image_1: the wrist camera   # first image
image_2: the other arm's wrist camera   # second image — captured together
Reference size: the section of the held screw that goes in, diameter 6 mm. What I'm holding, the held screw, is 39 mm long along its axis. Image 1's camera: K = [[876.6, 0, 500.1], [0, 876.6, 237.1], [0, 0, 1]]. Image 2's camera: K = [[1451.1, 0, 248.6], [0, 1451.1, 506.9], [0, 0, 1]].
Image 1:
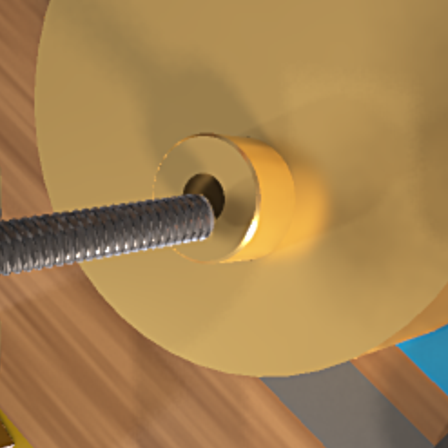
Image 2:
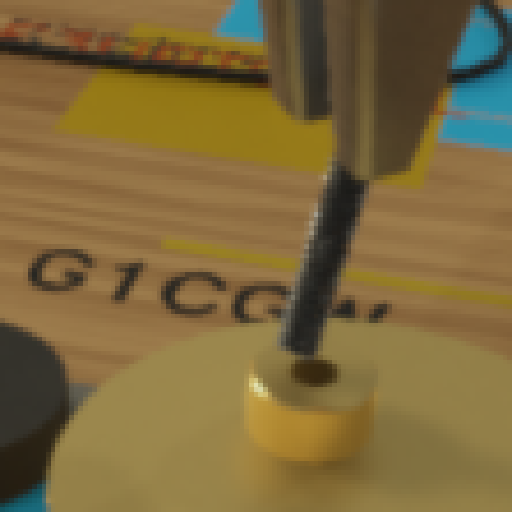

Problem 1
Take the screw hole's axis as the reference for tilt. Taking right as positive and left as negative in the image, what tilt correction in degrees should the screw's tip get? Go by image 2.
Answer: 12°
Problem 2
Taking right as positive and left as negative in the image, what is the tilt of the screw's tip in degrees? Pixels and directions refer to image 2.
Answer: -12°
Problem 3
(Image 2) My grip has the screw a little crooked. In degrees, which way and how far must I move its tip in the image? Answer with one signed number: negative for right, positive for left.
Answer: -12°
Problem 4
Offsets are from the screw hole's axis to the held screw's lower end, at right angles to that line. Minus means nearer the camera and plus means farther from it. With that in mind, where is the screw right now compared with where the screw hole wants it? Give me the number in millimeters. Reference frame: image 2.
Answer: +1 mm
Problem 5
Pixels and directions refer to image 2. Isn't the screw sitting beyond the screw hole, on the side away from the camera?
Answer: Yes
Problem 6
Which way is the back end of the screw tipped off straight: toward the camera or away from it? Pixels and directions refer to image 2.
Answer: The back end is tipped away from the camera.
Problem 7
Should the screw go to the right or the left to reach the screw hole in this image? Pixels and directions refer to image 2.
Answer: The right
